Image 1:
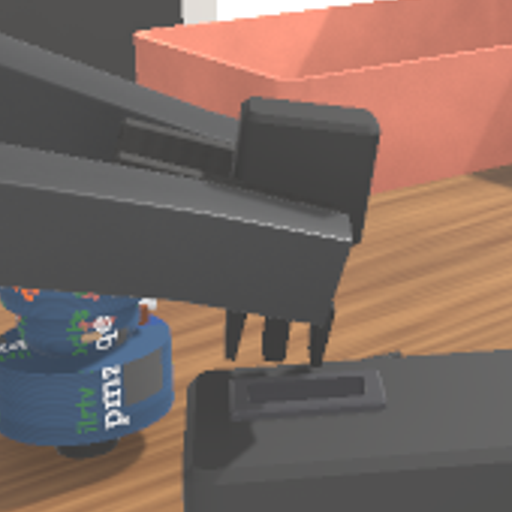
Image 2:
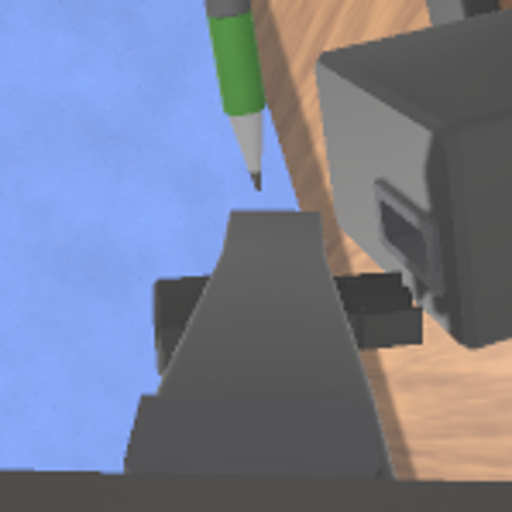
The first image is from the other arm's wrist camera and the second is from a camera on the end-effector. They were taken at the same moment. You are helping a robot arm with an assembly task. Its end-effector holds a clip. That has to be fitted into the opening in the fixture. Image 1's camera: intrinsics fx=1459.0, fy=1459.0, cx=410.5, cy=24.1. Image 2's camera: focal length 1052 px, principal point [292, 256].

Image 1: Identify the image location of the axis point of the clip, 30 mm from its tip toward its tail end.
[301, 173]
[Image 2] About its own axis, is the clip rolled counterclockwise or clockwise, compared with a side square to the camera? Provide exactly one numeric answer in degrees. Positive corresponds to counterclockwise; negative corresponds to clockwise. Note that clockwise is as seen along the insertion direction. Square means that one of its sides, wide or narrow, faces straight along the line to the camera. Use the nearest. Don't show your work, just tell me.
-26
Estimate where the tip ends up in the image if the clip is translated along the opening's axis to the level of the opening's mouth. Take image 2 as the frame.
[421, 303]
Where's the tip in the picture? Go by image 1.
[272, 353]
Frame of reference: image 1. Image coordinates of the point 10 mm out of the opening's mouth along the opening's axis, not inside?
[304, 324]
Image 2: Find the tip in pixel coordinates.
[411, 306]
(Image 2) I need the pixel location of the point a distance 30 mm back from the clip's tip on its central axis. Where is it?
[219, 322]
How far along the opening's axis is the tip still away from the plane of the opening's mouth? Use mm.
1.8 mm
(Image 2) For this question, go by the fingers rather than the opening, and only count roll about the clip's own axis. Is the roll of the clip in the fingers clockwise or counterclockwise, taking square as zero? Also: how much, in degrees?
counterclockwise, 1°
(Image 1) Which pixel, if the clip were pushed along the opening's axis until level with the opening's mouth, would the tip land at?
[272, 364]
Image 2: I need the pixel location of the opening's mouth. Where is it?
[403, 235]
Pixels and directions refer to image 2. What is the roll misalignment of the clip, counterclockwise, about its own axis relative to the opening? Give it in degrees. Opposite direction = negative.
2
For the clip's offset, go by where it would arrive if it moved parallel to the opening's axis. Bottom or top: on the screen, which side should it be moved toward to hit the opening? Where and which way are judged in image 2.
top
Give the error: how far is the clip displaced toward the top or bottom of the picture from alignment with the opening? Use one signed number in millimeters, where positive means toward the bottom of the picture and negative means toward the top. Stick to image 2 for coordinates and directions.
+11.0 mm
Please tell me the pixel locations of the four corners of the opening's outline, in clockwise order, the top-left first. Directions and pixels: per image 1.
[246, 383], [363, 375], [368, 395], [247, 404]
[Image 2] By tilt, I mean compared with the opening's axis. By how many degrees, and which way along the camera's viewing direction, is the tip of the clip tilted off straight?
6° toward the camera
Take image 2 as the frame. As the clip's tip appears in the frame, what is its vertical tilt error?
Tip tilted down
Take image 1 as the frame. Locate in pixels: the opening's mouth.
[306, 389]
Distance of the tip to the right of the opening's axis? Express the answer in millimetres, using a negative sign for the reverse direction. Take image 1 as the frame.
-5.0
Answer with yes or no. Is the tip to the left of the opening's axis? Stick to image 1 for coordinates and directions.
yes
